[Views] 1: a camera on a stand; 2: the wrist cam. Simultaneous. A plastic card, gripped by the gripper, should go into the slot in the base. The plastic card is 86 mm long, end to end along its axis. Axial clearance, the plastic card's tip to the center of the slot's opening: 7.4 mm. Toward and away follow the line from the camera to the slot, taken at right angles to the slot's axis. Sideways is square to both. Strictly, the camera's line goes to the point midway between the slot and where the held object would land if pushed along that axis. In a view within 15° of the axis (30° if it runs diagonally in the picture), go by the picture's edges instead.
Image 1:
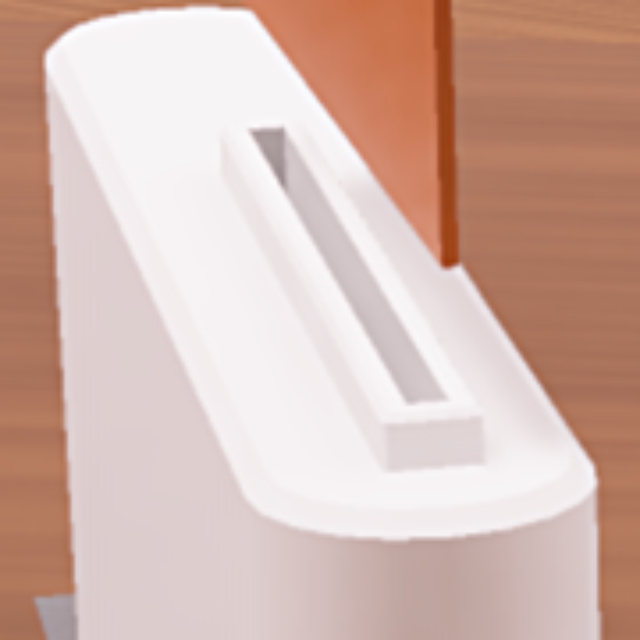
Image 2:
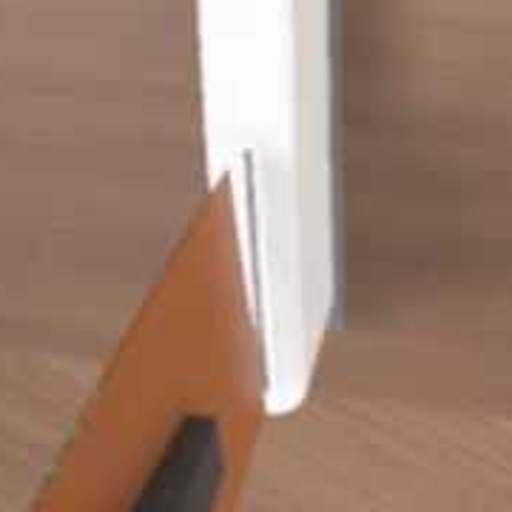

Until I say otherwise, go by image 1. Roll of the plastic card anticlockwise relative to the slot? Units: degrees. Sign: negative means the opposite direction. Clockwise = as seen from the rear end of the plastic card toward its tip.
3
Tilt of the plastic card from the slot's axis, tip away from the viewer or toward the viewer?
away
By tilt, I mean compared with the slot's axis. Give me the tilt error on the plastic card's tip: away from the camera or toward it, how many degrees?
Away from the camera, 2°
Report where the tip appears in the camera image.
(333, 115)
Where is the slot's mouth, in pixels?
(339, 253)
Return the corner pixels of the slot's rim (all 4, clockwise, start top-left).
(246, 128), (284, 125), (450, 400), (405, 404)
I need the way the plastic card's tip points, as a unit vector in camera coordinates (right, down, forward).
[0.04, 0.91, 0.42]
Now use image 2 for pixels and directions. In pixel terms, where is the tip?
(247, 295)
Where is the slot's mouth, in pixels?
(256, 278)
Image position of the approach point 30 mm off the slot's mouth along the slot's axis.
(217, 362)
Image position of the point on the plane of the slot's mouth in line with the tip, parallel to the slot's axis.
(255, 277)
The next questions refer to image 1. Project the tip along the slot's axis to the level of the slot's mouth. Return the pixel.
(338, 251)
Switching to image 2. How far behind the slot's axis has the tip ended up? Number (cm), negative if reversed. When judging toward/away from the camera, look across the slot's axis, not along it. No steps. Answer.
-0.03
